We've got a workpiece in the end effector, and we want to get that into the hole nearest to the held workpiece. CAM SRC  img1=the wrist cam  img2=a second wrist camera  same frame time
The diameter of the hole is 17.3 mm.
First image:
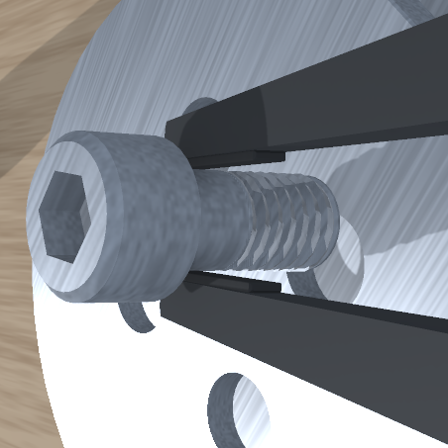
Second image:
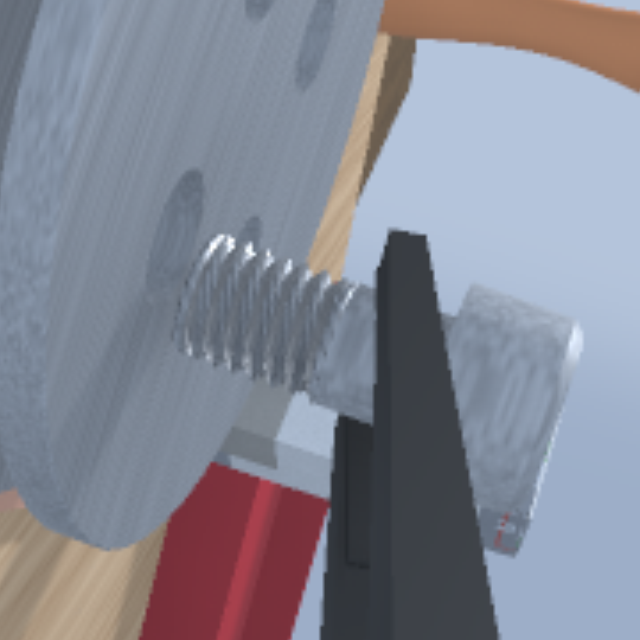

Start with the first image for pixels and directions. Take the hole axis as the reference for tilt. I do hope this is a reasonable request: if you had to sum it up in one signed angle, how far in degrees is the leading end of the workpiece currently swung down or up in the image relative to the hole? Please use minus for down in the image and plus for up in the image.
-3°

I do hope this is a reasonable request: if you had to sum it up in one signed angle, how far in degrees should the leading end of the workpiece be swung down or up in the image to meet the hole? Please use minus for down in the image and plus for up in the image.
+3°

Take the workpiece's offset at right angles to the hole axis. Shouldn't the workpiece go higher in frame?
No
